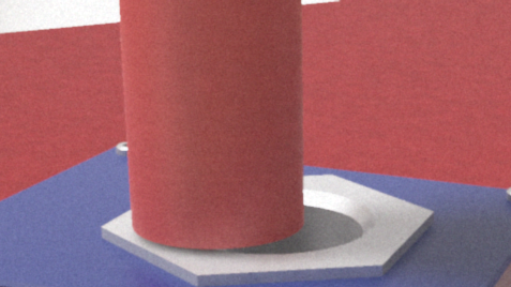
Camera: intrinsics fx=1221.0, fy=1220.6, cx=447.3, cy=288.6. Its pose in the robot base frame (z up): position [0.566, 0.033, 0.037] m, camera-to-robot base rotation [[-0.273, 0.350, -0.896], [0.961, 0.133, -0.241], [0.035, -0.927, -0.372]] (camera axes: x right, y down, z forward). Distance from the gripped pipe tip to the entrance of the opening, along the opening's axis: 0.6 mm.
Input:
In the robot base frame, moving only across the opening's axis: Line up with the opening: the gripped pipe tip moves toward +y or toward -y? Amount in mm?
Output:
6.5 mm +y
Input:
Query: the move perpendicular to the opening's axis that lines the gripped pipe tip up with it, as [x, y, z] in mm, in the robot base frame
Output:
[-6.4, 6.5, 0.0]
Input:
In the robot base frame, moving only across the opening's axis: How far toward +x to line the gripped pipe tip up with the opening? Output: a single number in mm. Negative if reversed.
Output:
-6.4
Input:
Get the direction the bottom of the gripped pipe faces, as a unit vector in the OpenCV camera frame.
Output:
[-0.03, 0.94, 0.34]
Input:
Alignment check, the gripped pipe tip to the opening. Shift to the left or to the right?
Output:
Right
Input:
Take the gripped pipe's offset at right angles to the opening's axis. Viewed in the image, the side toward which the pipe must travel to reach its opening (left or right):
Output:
Right
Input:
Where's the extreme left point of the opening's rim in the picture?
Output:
[181, 220]
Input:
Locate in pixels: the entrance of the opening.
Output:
[272, 218]
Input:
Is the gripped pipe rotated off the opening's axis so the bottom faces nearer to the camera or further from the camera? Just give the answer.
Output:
Nearer
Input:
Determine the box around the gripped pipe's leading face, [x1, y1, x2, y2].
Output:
[132, 199, 304, 248]
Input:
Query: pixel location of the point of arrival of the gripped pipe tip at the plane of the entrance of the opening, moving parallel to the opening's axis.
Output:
[219, 226]
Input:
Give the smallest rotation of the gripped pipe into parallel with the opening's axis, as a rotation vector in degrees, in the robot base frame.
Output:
[-1, 2, 0]
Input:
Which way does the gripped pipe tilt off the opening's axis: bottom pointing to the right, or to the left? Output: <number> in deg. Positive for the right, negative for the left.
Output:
0
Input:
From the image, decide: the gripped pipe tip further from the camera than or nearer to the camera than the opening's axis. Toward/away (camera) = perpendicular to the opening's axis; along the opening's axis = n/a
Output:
Nearer
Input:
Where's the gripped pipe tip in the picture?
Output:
[219, 222]
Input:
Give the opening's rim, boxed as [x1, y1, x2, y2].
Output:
[181, 192, 362, 249]
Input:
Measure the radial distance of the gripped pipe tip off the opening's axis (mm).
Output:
9.1
